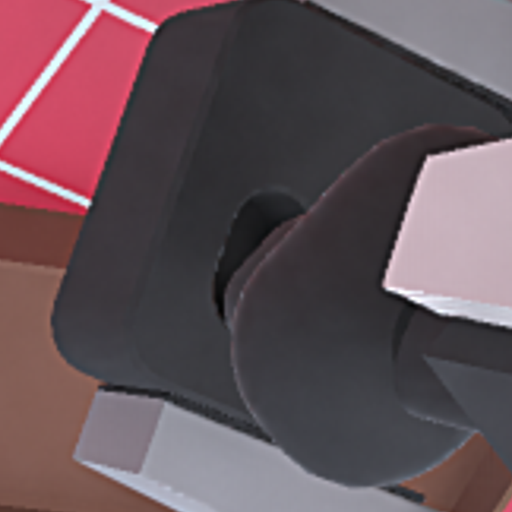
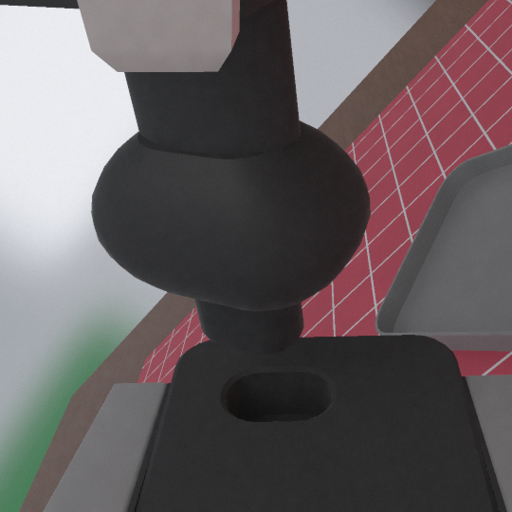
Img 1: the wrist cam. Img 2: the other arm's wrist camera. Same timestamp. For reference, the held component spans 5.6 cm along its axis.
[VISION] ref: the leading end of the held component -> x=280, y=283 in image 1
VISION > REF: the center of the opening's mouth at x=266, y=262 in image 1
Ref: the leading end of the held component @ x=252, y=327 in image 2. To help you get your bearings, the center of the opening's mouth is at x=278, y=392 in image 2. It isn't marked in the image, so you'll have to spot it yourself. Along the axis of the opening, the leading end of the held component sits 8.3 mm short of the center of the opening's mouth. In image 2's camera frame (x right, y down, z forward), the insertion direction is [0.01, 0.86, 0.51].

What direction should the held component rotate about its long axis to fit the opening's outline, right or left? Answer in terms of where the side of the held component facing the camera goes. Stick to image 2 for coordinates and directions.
Right
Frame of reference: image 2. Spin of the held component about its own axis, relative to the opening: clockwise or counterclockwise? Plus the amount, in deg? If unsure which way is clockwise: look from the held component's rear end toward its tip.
Clockwise, 24°
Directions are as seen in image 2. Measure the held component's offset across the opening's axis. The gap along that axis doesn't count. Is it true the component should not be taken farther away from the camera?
Yes
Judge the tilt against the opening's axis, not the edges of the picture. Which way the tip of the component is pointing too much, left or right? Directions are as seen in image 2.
It points too much to the right.
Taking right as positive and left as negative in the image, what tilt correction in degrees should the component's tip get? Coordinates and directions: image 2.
-4°
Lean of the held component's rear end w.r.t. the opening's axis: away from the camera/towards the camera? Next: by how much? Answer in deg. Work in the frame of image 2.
Towards, 2°
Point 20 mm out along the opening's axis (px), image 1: x=395, y=267
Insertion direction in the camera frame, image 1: [-0.38, -0.06, 0.92]
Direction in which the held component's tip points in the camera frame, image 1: [-0.40, -0.13, 0.90]
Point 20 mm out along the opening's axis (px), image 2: x=269, y=259
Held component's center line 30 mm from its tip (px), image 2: x=211, y=98
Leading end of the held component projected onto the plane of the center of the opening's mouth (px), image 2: x=257, y=377
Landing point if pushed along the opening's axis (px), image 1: x=231, y=281
